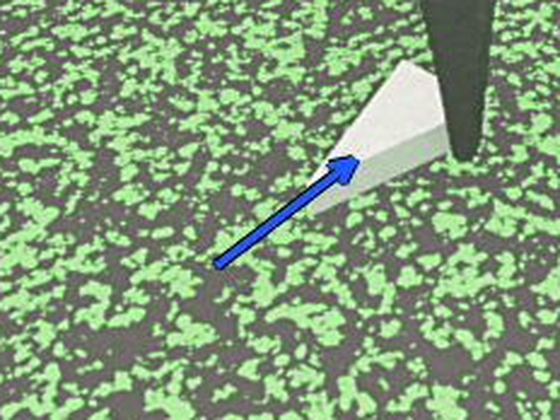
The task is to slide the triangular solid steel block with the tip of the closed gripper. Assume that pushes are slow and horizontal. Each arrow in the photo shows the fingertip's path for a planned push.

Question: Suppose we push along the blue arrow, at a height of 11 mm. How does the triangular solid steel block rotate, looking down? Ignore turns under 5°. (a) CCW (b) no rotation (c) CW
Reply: b
